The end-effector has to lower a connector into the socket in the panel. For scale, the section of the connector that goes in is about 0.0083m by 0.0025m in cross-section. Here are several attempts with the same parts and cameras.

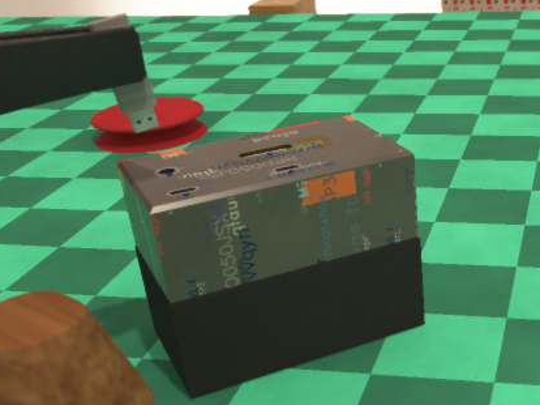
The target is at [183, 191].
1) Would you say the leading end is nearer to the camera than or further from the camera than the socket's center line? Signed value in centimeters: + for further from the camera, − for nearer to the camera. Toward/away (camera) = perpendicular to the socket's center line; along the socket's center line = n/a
0.91
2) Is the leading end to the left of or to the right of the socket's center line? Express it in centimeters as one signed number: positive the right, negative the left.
-0.72
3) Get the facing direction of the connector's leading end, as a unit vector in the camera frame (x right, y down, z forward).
[0.17, 0.84, 0.52]

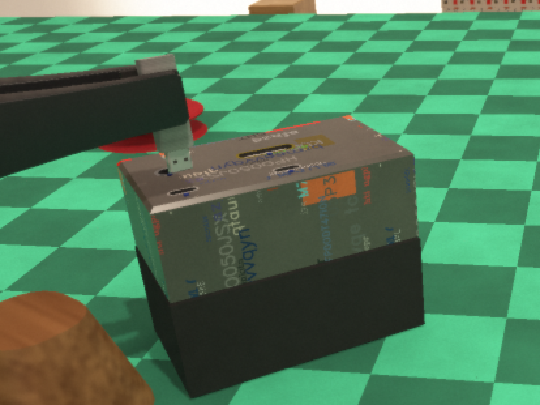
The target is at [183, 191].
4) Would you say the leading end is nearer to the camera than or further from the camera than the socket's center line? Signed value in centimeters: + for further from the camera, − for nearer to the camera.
-0.37
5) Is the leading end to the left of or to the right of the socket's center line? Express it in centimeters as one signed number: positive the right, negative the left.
0.08
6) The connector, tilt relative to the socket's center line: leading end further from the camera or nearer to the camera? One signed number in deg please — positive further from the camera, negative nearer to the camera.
-9
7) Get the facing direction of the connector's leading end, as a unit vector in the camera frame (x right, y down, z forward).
[0.12, 0.92, 0.38]

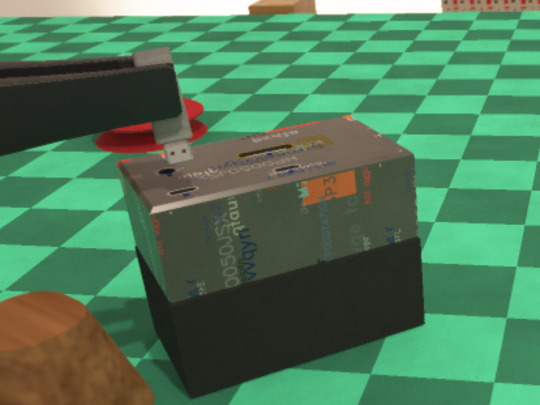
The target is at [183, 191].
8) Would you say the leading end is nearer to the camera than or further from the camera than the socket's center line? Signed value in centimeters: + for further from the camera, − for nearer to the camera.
-0.12
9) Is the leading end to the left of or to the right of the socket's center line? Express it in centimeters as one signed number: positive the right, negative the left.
0.12
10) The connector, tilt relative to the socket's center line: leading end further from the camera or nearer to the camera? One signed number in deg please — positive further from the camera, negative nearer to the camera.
-18
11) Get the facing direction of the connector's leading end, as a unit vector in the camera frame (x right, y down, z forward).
[0.21, 0.95, 0.23]
